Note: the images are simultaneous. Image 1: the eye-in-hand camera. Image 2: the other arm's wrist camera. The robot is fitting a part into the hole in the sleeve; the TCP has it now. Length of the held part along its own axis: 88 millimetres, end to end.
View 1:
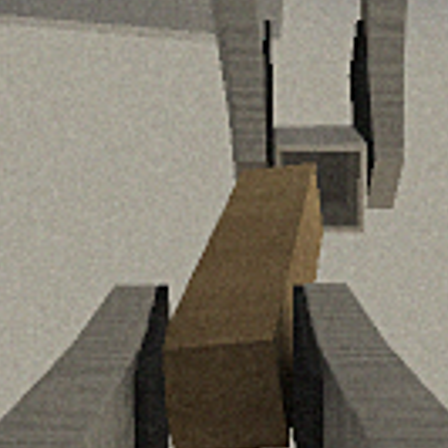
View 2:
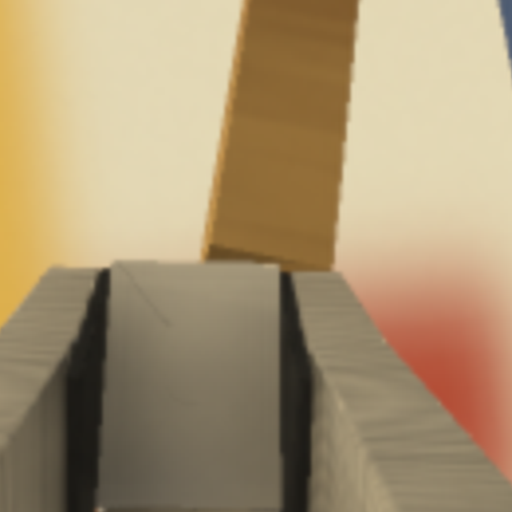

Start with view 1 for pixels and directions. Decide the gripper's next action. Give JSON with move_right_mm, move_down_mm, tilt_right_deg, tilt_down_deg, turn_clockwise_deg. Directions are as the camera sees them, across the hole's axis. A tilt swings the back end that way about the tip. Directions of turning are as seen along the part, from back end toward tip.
{"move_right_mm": 7.6, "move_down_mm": -2.0, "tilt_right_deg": 7, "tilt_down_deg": -5, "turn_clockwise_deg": 7}

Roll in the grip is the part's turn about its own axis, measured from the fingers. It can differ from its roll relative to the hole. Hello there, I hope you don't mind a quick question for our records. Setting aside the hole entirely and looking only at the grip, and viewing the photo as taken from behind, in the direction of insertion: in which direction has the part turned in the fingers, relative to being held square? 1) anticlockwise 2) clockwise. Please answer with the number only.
1

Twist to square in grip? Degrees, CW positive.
+8°
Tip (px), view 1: (282, 201)
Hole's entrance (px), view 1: (320, 190)
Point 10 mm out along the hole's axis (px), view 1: (324, 199)
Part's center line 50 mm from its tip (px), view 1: (255, 290)
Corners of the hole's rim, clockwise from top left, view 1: (281, 152), (359, 151), (359, 227), (281, 228)
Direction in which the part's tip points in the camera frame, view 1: [0.12, -0.25, 0.96]
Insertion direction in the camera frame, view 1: [0.00, -0.17, 0.99]
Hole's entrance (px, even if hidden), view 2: (195, 294)
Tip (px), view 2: (260, 285)
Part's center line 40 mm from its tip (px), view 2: (294, 27)
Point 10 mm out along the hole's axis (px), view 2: (197, 216)
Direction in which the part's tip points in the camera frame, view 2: [-0.13, 0.81, -0.57]
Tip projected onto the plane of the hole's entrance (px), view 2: (260, 302)
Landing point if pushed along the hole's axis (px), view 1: (282, 199)

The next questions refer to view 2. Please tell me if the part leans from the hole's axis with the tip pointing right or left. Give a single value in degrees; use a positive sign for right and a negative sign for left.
-7

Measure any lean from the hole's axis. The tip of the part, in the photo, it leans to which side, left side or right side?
left

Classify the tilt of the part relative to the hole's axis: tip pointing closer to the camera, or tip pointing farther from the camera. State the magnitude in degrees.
Closer, 5 deg

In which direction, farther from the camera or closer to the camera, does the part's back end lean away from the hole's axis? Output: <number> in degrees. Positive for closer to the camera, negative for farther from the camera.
-5
